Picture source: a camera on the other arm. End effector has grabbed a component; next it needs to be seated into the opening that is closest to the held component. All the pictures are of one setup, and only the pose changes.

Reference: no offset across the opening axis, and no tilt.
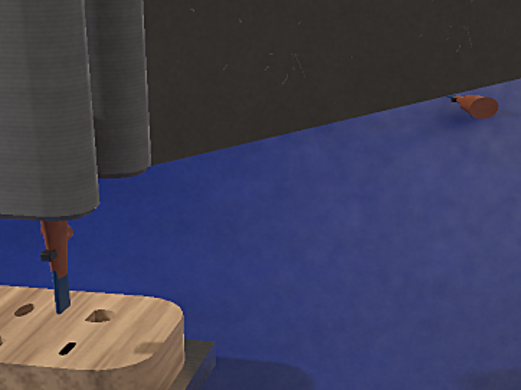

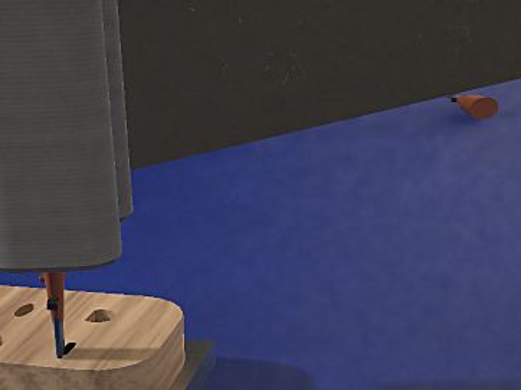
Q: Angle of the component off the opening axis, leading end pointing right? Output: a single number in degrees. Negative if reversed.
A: -1

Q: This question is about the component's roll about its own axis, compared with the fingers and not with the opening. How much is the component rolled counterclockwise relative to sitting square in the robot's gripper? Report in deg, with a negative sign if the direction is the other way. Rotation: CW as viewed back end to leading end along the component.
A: 0

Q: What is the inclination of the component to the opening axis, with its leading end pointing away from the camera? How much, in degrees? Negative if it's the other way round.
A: +3

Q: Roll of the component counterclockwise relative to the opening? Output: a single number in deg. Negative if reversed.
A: +15

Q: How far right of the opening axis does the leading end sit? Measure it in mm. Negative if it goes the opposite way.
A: -1.3
